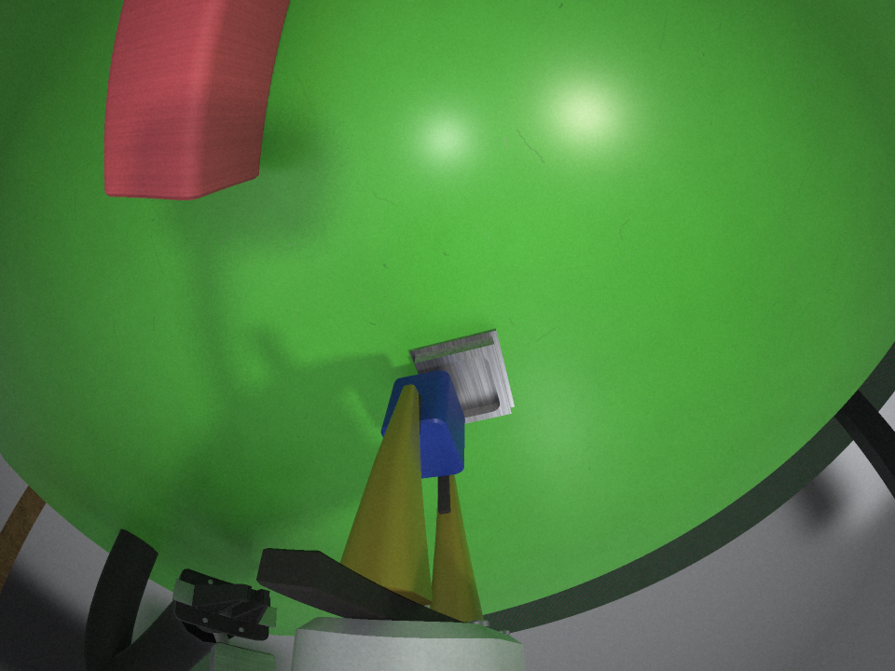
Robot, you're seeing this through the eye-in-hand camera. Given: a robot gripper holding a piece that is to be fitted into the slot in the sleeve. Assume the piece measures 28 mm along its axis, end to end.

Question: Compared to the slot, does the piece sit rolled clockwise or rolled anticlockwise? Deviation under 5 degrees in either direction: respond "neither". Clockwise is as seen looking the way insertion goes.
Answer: neither
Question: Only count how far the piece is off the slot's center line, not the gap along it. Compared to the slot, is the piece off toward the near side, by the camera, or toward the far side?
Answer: Toward the far side, 3.4 mm.
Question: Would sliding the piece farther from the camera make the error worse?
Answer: Yes
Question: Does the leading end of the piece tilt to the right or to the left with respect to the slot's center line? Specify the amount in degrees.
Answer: Right, 3 degrees
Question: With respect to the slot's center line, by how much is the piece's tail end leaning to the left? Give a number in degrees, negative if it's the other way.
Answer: 3
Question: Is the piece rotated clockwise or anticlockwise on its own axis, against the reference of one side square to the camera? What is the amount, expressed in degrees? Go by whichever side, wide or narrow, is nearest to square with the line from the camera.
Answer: Anticlockwise, 24 degrees
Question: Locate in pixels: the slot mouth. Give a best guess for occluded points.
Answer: [466, 390]
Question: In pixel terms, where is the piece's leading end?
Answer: [430, 401]
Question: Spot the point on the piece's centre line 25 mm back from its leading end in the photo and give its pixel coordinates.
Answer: [424, 446]
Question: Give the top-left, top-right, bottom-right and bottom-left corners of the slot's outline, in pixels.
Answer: [426, 368], [486, 354], [501, 409], [448, 421]
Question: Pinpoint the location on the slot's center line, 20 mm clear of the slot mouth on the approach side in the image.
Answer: [468, 425]
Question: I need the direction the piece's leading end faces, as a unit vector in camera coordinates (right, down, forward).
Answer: [0.05, -0.49, 0.87]
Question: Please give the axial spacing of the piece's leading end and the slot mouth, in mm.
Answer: 2.7 mm
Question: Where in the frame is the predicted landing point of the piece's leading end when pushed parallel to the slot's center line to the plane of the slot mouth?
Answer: [430, 396]
